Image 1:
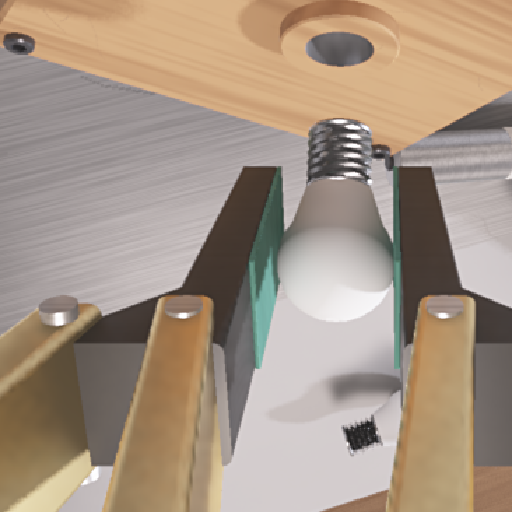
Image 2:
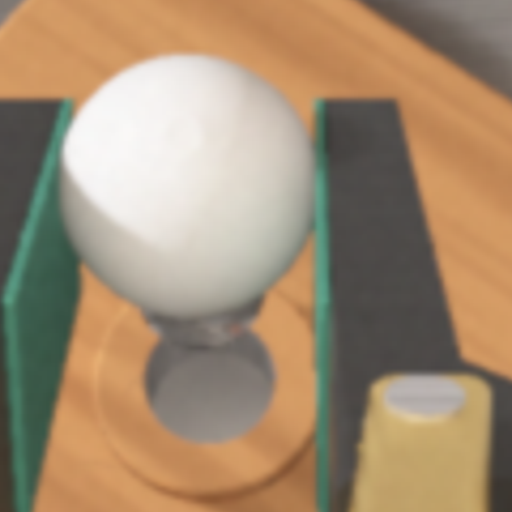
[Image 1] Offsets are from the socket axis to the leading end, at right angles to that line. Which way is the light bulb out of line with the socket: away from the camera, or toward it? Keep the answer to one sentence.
It is out of line away from the camera.
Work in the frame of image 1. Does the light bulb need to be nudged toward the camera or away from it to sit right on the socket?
Toward it
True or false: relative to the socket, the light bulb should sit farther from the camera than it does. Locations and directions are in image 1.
False
